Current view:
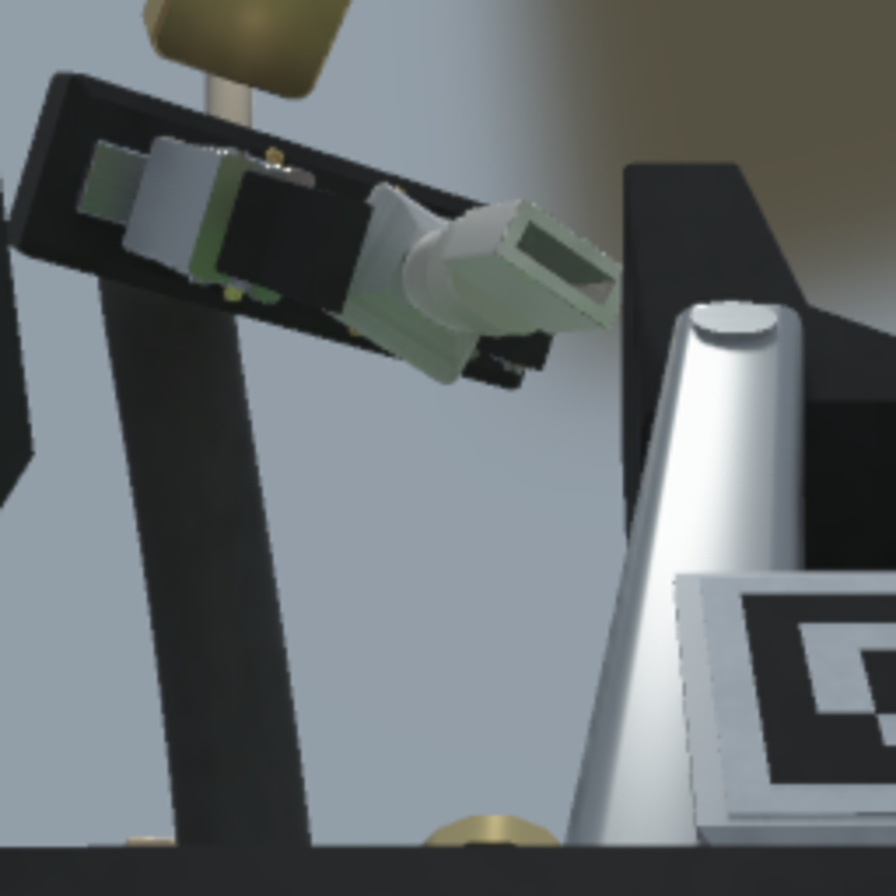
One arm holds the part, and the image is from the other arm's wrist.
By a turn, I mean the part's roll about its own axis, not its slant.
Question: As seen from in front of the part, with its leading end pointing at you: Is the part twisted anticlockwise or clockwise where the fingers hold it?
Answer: Clockwise
